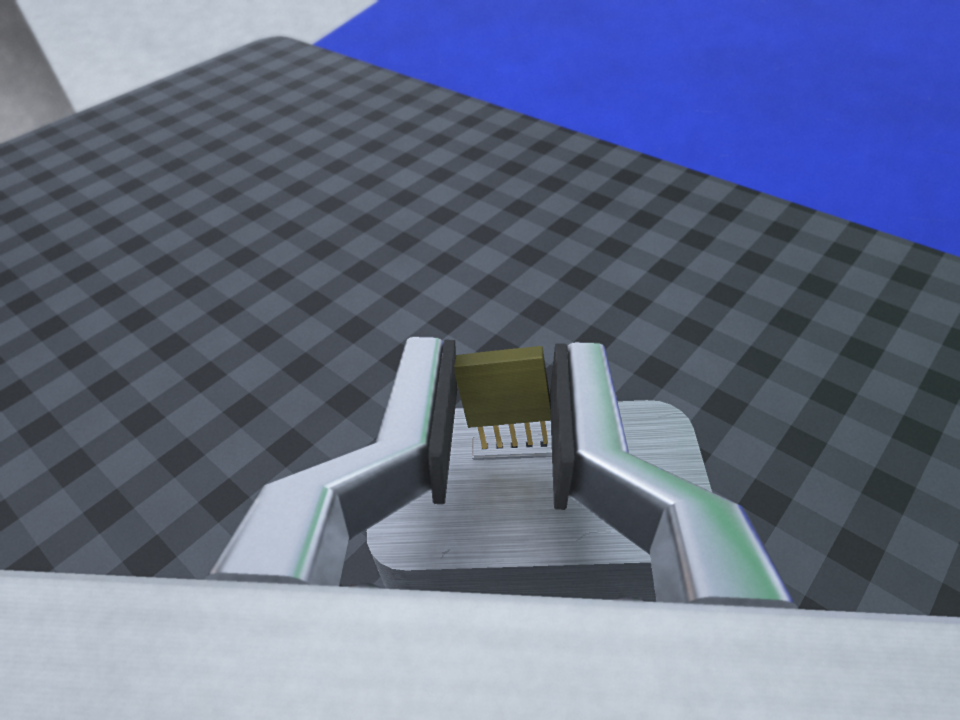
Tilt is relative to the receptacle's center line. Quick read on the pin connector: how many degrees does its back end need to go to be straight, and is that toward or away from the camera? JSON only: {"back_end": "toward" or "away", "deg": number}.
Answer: {"back_end": "toward", "deg": 13}
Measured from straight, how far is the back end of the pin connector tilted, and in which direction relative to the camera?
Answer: 13°, away from the camera
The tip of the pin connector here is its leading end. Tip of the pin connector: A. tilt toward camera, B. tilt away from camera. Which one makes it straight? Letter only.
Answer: B
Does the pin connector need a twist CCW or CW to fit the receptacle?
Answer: It needs a 3° twist CCW.
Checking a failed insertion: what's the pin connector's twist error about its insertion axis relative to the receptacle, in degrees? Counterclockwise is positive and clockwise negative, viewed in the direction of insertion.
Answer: -3°
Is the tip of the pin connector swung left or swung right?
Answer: It's swung right.
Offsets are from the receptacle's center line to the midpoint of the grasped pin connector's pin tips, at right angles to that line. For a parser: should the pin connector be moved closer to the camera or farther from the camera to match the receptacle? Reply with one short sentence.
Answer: It should be moved farther from the camera.
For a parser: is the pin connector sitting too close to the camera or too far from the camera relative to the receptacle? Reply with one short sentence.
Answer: It is too close to the camera.
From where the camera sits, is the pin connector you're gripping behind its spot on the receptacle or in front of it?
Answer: In front
